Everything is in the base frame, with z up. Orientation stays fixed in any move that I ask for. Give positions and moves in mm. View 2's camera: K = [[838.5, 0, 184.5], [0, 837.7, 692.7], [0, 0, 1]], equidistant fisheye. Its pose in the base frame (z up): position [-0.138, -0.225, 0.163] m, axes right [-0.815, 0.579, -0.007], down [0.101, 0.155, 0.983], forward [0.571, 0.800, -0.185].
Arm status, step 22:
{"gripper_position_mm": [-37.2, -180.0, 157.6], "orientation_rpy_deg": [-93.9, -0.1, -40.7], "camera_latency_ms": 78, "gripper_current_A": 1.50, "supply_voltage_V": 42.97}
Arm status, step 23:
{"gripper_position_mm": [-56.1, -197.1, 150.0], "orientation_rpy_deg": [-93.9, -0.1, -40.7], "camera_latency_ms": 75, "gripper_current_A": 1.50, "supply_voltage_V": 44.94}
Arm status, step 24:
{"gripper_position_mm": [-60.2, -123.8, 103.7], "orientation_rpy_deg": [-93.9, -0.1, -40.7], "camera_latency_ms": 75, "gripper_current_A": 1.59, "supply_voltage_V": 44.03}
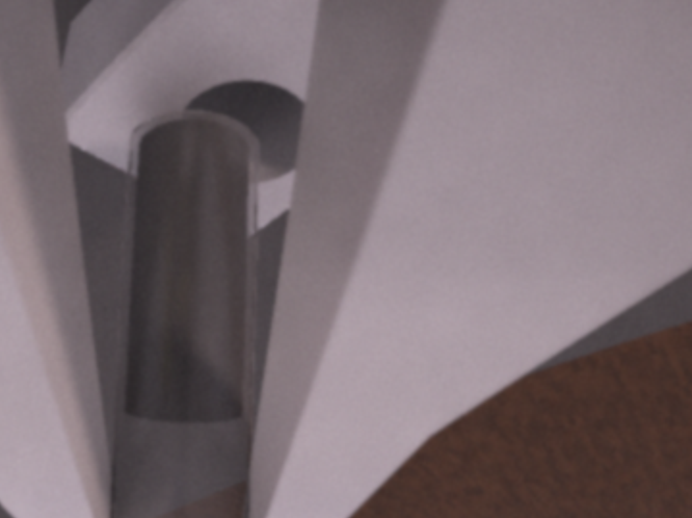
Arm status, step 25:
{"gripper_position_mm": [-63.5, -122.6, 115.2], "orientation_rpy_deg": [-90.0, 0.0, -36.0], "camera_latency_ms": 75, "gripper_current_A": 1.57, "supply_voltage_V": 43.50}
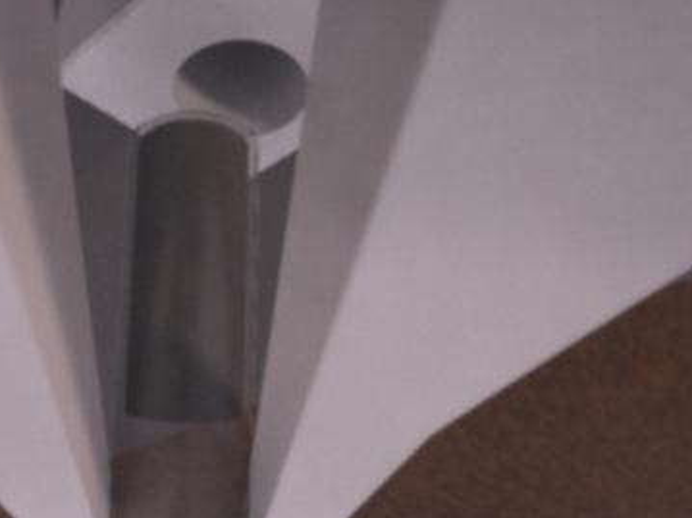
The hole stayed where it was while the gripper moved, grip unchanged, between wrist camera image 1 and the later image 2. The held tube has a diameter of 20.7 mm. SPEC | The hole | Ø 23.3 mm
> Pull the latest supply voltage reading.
43.50 V
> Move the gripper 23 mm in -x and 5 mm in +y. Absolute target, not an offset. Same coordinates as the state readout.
[-86.5, -117.6, 115.2]
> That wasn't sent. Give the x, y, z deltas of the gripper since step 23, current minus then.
[-7.4, 74.5, -34.8]
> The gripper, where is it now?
[-63.5, -122.6, 115.2]
